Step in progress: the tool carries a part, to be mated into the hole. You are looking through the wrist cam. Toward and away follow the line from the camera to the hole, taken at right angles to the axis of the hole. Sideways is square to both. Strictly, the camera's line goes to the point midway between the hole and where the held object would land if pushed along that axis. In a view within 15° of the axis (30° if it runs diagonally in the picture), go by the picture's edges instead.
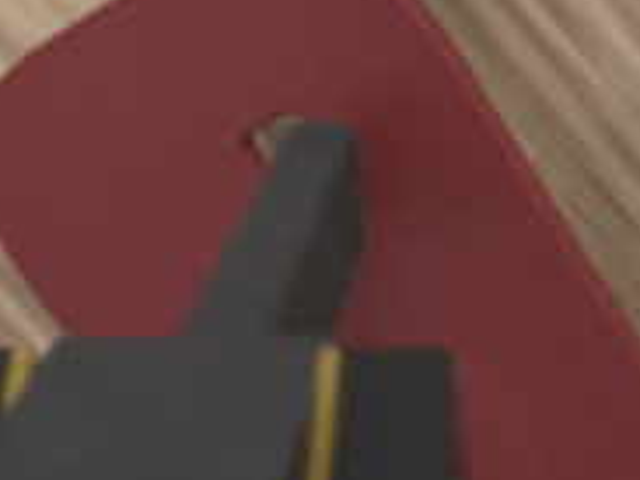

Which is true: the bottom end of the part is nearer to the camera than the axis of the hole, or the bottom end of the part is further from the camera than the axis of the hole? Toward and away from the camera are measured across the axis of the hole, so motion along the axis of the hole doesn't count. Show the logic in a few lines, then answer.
Tip at (328, 186), hole at (305, 183)
Gap along the axis ≈ 5.4 mm
Pushed straight in, it lands at (345, 165)
Its miss has a component of 40.6 px nearer to the camera
Scale that way ≈ 8.18 px/mm
Offset = 40.6 / 8.18 = 5.0 mm
Final answer: Nearer
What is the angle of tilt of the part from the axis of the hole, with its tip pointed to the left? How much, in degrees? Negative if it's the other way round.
5
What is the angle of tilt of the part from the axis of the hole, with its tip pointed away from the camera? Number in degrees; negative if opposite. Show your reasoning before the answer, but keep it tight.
If it were straight, the part would be seen about 33° from end-on
It's seen about 20° from end-on
Its tail end leans 33 - 20 = 13° nearer to the camera, so its tip points further from the camera
Final answer: 13
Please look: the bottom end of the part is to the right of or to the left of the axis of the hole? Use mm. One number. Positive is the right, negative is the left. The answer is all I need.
1.9
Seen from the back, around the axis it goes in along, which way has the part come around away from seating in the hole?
Clockwise
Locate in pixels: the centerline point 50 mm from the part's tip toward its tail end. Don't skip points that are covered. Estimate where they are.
(239, 391)
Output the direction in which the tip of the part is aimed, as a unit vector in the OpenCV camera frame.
[0.00, -0.46, 0.89]
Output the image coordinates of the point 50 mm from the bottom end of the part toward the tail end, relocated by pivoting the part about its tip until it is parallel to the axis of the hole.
(112, 452)
